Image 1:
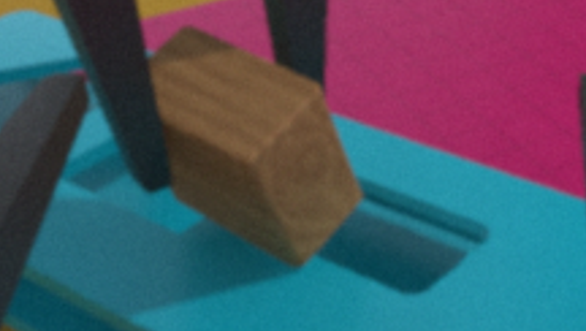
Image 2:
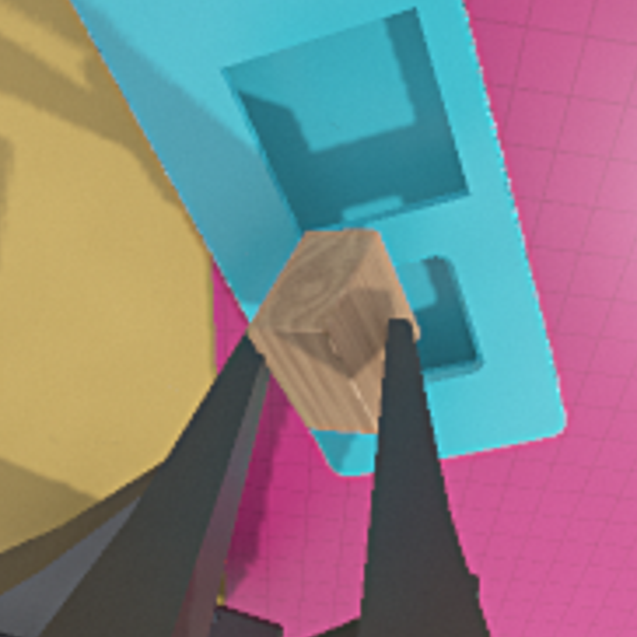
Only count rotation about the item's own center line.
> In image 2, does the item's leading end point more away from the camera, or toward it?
Away
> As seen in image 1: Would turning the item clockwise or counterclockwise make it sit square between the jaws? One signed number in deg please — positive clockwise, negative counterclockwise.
16
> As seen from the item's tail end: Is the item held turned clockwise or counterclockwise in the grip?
Counterclockwise
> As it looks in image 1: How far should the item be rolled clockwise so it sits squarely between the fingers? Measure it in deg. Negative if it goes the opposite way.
16
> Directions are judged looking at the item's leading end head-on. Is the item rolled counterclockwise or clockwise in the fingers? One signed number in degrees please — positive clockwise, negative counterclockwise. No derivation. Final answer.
16
